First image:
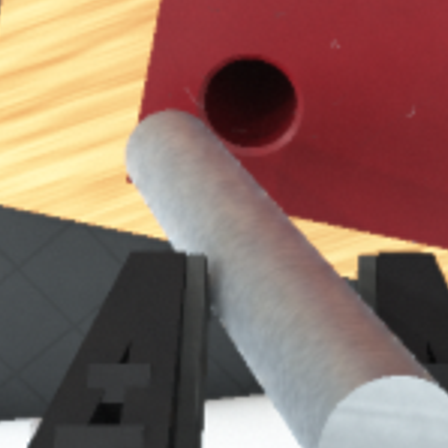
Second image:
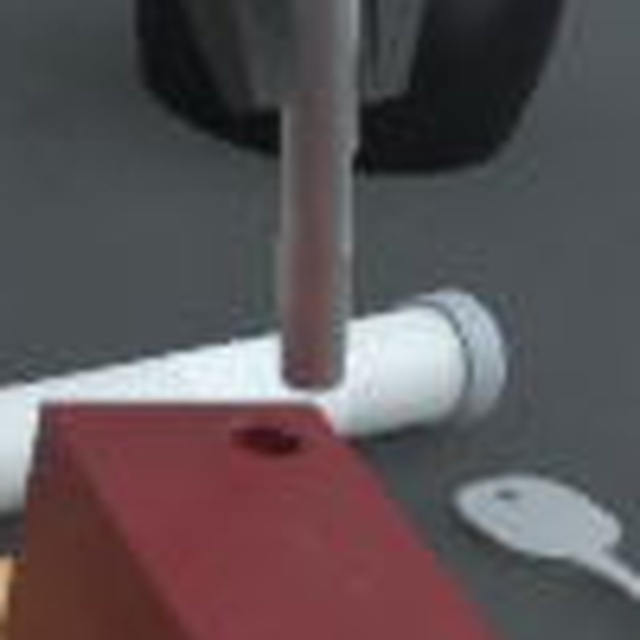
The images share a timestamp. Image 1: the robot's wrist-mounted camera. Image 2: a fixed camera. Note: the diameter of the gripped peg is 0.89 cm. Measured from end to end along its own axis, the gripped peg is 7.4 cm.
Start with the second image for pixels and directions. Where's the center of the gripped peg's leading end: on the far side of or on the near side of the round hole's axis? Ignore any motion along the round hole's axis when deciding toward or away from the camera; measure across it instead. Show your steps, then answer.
The second image: tip at (312,373), round hole at (266,437)
The first image: tip at (170,155), round hole at (250,105)
Let g be the gap along the axis, d the offset away from the second image's camera, and s the offset to the right in the second image
s ≈ 4.0 mm
In the second image it looks 9.4 mm out along the axis: 0.9 g + 0.44 d = 9.4
In the first image it looks 5.9 mm out along the axis: 0.3 g + 0.83 d - 0.47 s = 5.9
Solving: g = 7.1 mm, d = 6.8 mm
Final answer: Far side

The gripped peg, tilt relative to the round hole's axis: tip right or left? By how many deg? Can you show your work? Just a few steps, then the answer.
Tip at (312,373)
50 mm back along its center line: (319,52)
If it were straight, that would be at (388,19)
The difference has a component of 60.2 px left
At about 8.15 px/mm, that's 60.2 / 8.15 = 7.4 mm
Its back end leans asin(7.4 / 50) = 9° that way, so its tip points right
Final answer: 9° right

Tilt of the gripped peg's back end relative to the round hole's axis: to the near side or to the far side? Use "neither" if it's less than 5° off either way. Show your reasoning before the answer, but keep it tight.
If it were straight, the gripped peg would be seen about 65° from end-on
It's seen about 52° from end-on
Its back end leans 65 - 52 = 13° to the near side, so its tip points to the far side
Final answer: Near side
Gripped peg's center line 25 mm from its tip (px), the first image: (222,224)
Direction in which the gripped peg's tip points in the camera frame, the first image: [-0.25, -0.32, 0.91]
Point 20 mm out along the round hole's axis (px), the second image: (295,300)
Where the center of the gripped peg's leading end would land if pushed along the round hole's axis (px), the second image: (301,421)
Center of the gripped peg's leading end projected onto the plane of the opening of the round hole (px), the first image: (176,132)

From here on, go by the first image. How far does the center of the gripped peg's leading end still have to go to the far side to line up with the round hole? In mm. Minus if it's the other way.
-4.4

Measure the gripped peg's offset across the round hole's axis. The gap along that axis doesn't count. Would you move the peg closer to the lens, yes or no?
Yes
